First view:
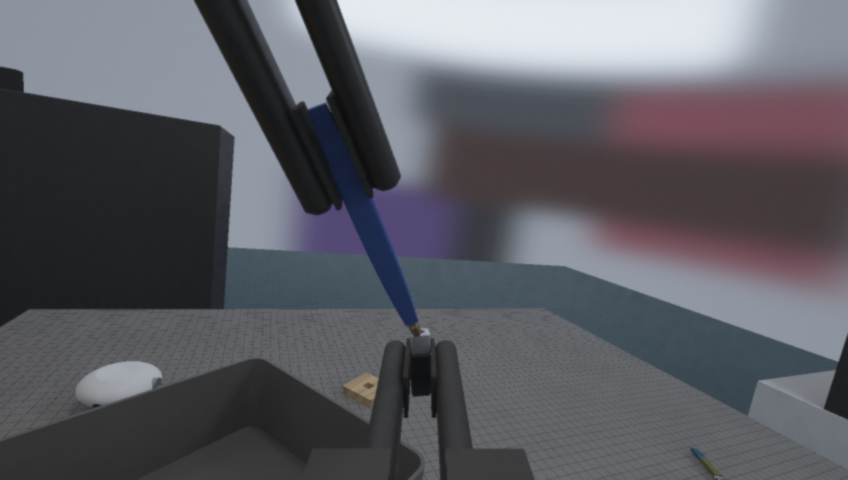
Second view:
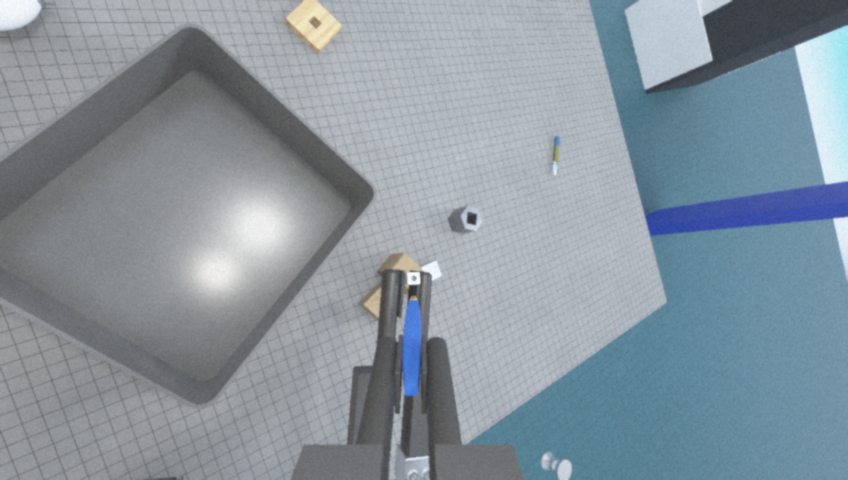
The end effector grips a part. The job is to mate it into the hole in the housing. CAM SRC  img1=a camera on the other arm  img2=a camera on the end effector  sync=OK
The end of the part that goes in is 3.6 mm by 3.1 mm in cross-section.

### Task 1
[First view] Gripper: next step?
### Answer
Tilt the part's rear end 18 degrees to the right and 21 degrees away from the viewer, pivoting on its tip. Shift the part 1 mm to the right and 11 mm away from the viewer. Then guide it straight in.
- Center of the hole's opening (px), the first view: (420, 331)
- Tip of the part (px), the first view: (417, 333)
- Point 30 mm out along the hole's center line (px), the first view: (419, 249)
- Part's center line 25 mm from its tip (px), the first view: (391, 274)
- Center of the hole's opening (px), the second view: (413, 278)
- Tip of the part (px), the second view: (413, 298)
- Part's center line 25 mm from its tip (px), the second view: (412, 320)
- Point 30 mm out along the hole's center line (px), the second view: (435, 277)
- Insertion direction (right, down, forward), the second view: [-0.35, 0.11, 0.93]
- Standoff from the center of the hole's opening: 3 mm
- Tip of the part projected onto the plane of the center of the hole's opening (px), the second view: (411, 298)
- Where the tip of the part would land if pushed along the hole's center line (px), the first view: (417, 343)
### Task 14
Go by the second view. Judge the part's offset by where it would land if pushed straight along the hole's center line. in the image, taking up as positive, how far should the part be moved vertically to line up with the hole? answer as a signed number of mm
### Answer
+11 mm
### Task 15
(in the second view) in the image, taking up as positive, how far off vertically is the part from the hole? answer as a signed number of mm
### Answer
-11 mm
